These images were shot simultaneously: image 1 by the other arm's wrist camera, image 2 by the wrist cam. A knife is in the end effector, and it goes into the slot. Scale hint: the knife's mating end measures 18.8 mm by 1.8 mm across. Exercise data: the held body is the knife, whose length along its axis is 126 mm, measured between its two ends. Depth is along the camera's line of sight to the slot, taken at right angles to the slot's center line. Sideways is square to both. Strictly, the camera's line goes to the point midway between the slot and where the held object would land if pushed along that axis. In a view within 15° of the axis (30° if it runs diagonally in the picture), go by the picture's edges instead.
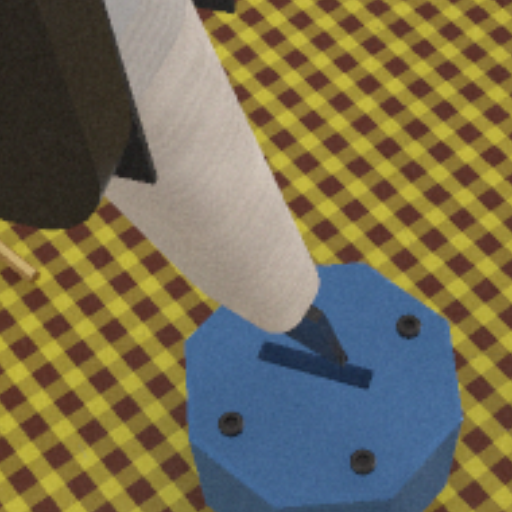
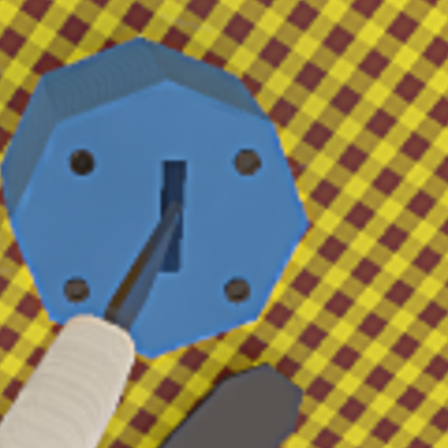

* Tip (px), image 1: (303, 342)

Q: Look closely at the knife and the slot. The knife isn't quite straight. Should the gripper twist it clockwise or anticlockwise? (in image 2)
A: anticlockwise

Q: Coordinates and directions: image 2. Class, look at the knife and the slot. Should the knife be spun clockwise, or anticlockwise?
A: anticlockwise
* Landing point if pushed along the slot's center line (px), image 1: (304, 373)
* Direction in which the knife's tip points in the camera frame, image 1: [0.11, -0.01, 0.99]
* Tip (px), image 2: (170, 233)
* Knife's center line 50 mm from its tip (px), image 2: (90, 367)
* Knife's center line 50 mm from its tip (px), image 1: (255, 277)

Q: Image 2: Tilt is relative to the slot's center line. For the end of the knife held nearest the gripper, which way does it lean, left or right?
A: left
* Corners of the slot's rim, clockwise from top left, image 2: (163, 160), (187, 160), (179, 272), (156, 272)
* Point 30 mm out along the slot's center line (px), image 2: (205, 288)
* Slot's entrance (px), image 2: (171, 216)

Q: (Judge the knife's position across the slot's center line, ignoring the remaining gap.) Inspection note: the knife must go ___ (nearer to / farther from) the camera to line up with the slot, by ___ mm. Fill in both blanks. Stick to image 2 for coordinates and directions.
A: Farther from, 2.2 mm

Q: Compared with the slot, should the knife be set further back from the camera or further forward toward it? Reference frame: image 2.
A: Further back
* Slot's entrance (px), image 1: (315, 364)
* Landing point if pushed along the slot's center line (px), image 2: (159, 209)

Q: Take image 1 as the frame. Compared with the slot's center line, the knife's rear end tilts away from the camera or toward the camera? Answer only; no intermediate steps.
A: Toward

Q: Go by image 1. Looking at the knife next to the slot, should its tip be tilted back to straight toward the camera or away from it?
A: Its tip should be tilted back toward the camera.
